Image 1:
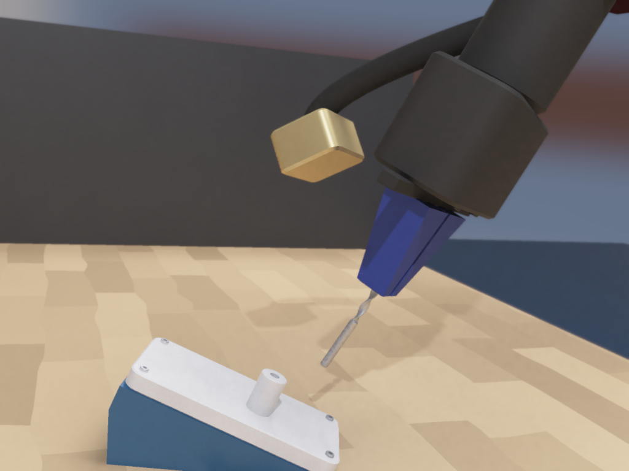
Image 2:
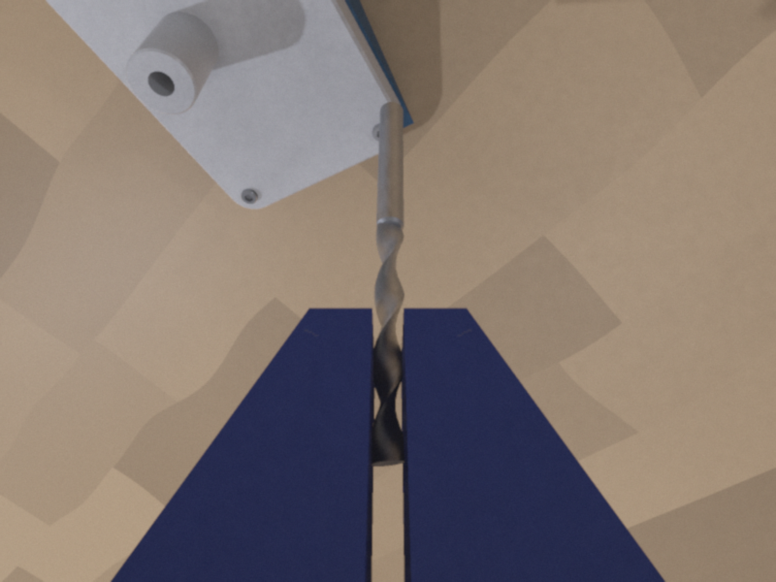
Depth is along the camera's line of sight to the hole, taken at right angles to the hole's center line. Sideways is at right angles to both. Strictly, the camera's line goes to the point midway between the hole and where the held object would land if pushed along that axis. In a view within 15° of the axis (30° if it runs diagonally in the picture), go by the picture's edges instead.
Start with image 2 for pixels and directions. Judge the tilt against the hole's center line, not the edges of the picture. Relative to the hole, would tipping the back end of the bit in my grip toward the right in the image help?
No

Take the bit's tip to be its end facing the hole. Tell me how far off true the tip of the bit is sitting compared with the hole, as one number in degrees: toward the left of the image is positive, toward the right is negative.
3°

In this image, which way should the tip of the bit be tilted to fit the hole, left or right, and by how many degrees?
Right, 3 degrees

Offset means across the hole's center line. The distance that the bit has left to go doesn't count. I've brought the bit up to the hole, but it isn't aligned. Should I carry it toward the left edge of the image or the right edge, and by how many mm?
The left edge, 40 mm

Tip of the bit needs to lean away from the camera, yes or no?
Yes
